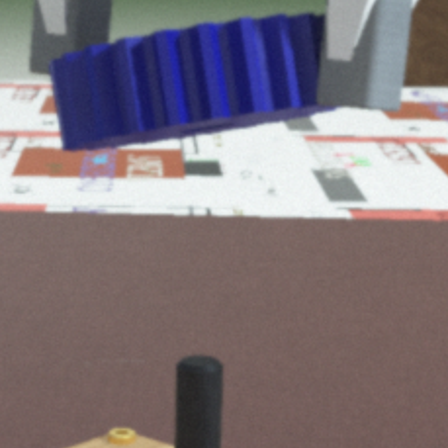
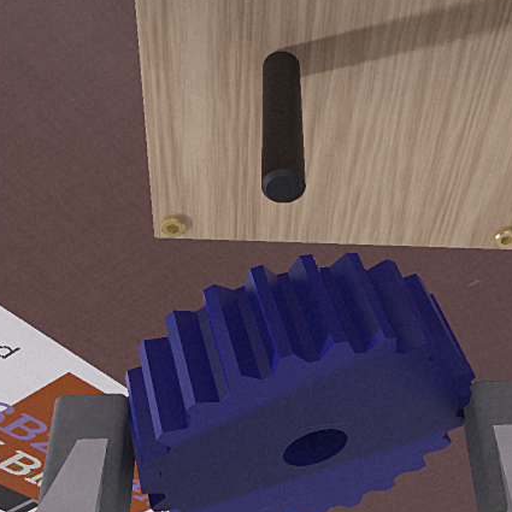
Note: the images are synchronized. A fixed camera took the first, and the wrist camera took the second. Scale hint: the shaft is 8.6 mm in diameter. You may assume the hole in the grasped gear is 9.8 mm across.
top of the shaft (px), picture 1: (199, 360)
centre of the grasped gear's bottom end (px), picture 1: (206, 128)
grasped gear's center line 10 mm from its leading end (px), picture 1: (197, 70)
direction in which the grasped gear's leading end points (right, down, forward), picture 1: [0.16, 0.98, 0.09]
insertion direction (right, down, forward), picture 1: [-0.02, 0.96, 0.28]
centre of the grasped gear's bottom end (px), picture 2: (287, 365)
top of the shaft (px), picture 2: (283, 189)
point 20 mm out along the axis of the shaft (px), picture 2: (285, 263)
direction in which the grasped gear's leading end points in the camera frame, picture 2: [-0.29, -0.73, 0.62]
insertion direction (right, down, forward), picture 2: [-0.03, -0.72, 0.69]
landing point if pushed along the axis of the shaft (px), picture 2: (284, 192)
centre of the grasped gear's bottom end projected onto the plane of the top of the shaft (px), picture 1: (201, 359)

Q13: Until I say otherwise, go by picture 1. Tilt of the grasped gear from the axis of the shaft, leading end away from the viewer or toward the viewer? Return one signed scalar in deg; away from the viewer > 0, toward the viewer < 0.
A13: -11

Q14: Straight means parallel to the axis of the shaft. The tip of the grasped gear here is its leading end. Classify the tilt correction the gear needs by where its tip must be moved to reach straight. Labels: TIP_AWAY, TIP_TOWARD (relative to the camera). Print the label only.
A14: TIP_AWAY

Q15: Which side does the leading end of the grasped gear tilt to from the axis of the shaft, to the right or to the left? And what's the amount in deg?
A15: 10° right

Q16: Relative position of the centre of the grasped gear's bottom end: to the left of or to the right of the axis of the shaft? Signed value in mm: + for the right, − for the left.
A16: 0
